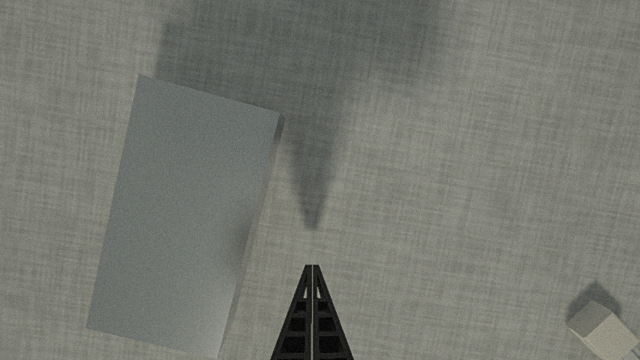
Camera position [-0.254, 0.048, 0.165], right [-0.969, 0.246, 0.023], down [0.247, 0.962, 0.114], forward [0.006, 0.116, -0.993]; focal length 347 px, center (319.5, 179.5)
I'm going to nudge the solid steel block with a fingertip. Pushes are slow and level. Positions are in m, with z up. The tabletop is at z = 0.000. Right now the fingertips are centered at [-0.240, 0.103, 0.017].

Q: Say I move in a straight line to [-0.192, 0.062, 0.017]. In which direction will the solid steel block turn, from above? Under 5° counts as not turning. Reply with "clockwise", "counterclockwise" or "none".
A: none

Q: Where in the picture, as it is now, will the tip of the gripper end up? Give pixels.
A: [178, 209]

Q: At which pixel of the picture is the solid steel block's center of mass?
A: [193, 215]

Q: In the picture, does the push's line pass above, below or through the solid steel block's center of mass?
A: Through it
